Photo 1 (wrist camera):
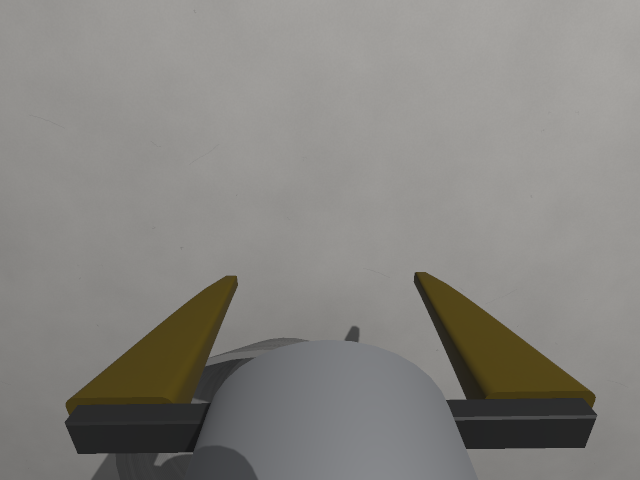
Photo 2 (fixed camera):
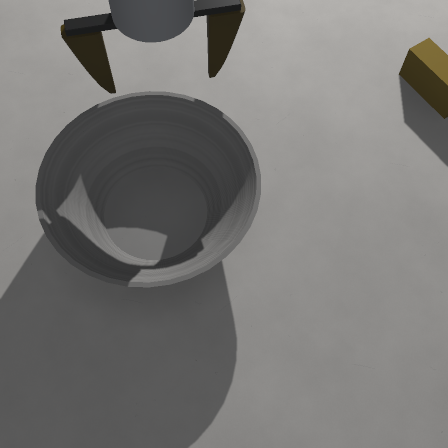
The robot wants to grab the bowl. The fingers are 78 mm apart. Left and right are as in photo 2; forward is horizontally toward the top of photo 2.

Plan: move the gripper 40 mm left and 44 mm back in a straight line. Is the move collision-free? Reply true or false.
false
